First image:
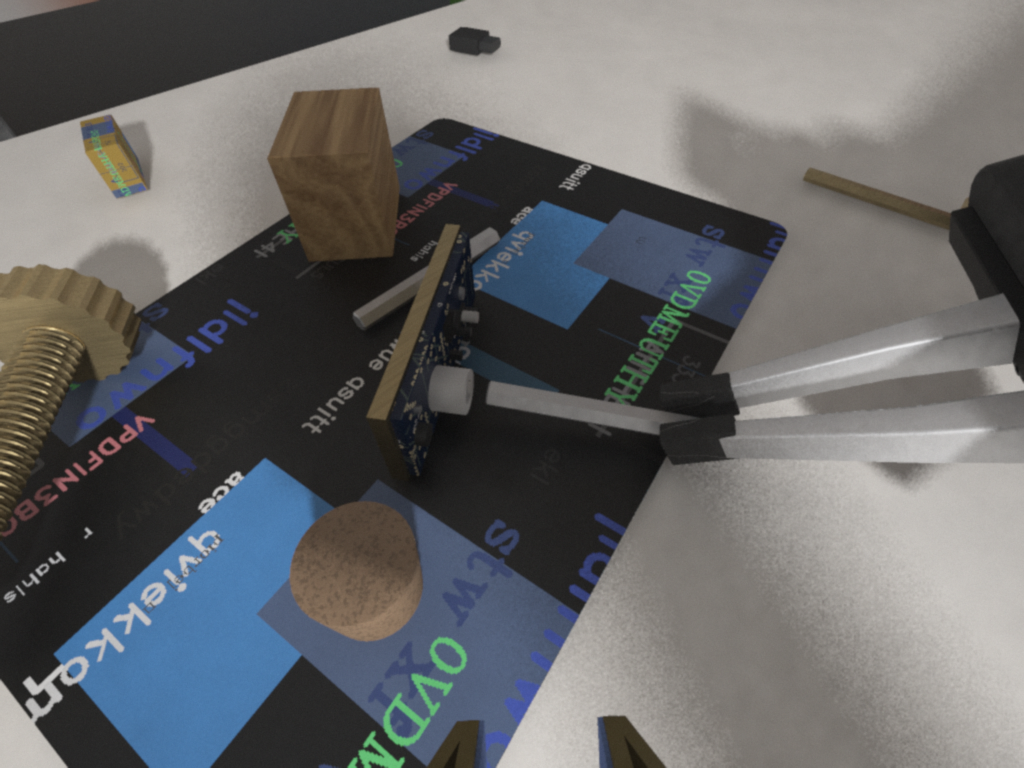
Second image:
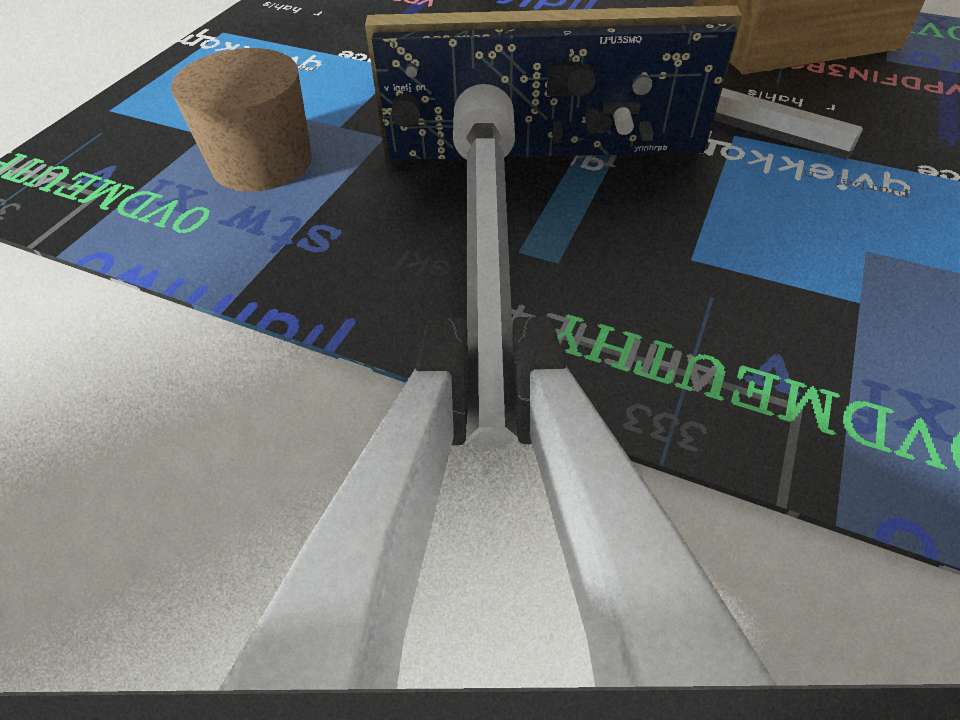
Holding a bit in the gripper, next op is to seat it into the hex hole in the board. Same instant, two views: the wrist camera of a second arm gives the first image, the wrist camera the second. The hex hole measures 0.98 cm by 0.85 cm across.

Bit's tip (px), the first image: (487, 392)
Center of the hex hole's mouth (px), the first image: (468, 392)
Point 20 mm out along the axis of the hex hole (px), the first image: (522, 399)
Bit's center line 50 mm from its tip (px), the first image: (625, 417)
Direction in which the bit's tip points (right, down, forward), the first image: [-0.98, -0.17, 0.05]
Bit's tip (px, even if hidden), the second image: (485, 150)
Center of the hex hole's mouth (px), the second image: (484, 137)
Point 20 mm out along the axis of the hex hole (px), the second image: (484, 182)
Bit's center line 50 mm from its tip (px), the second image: (488, 299)
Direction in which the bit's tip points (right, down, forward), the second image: [-0.01, -0.83, 0.56]
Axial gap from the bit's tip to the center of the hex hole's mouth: 7.1 mm
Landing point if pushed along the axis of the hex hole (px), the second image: (485, 135)
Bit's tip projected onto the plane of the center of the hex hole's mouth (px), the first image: (468, 390)
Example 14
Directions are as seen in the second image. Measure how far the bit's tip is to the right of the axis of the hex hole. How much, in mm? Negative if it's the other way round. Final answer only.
0.3
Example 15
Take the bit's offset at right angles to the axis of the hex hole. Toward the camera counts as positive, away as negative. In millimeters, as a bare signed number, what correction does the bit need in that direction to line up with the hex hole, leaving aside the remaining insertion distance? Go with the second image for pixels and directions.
-0.7
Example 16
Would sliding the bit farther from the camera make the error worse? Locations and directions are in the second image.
No
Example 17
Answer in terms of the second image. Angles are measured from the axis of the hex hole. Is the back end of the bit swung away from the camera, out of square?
Yes
